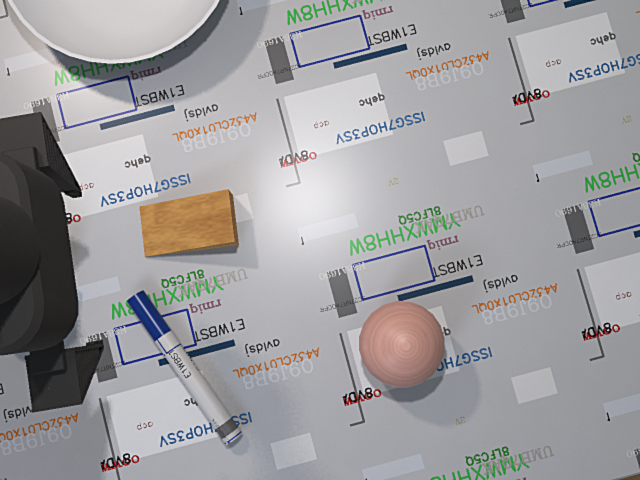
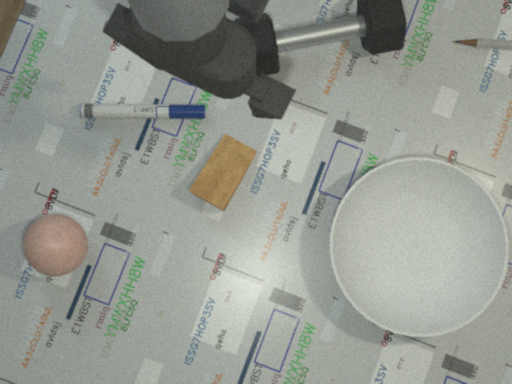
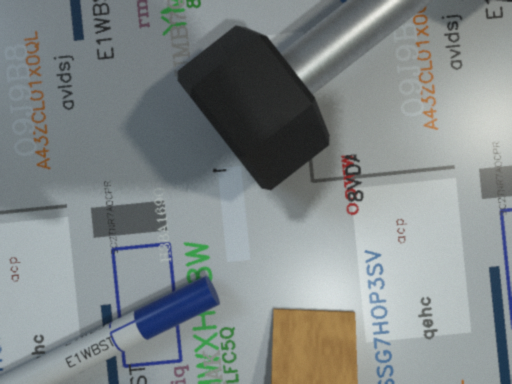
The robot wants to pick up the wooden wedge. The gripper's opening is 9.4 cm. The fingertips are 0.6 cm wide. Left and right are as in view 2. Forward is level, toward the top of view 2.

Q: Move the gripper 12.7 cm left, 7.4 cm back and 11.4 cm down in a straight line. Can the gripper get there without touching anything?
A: Yes
